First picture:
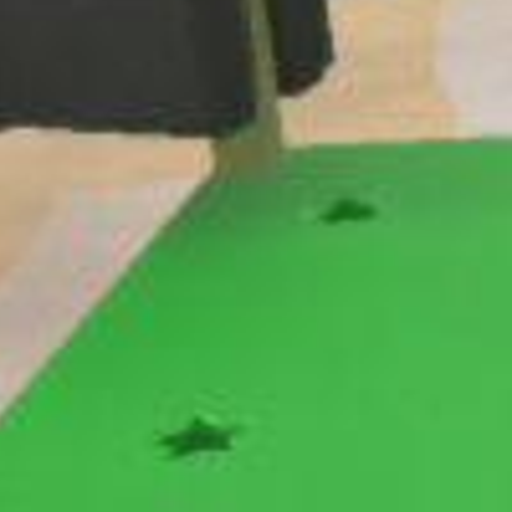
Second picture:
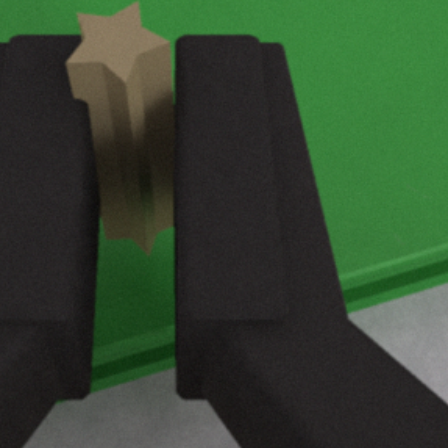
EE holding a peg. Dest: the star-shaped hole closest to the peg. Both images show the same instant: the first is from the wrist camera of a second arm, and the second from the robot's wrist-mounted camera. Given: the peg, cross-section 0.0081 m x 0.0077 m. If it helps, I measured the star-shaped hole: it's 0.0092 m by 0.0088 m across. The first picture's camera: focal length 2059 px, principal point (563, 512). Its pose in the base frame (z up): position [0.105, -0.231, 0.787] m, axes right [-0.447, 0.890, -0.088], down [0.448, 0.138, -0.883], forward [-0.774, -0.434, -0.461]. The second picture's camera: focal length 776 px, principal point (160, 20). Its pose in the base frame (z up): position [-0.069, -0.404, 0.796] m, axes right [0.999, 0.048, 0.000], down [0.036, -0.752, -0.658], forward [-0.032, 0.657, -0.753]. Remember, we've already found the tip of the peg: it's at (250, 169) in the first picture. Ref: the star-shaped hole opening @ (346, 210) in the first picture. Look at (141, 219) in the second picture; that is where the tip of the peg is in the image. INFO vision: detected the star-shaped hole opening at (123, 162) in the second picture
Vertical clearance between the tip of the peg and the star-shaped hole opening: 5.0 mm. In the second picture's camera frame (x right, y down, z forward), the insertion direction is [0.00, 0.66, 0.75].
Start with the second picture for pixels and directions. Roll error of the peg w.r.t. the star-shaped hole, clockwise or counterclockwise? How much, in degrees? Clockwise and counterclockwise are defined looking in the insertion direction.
clockwise, 4 deg
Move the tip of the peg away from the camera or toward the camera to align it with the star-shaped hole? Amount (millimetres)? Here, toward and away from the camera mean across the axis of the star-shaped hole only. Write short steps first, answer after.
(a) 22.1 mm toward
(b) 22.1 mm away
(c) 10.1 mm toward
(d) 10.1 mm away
The second picture: leading end at (141, 219), star-shaped hole at (123, 162)
The first picture: leading end at (250, 169), star-shaped hole at (346, 210)
Let g be the gap along the axis, d the offset away from the second picture's camera, and s the offset to the right in the second picture
s ≈ 1.6 mm
In the second picture it looks -6.2 mm out along the axis: 0.51 g + 0.86 d - 0.01 s = -6.2
In the first picture it looks 5.8 mm out along the axis: 0.95 g - 0.15 d - 0.28 s = 5.8
Solving: g = 5.0 mm, d = -10.1 mm
Final answer: d
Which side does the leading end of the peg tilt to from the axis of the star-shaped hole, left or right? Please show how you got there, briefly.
Leading end at (141, 219)
30 mm back along its center line: (116, 47)
If it were straight, that would be at (133, 42)
The difference has a component of 17.5 px left
At about 12.7 px/mm, that's 17.5 / 12.7 = 1.4 mm
Its rear end leans asin(1.4 / 30) = 3° that way, so its leading end points right
Final answer: right
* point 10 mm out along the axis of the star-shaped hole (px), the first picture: (333, 122)
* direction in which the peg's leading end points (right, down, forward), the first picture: [0.08, 0.90, 0.42]
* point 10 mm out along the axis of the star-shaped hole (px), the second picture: (120, 115)
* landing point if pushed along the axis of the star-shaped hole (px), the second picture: (141, 240)
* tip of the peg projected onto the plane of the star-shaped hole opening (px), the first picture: (257, 212)
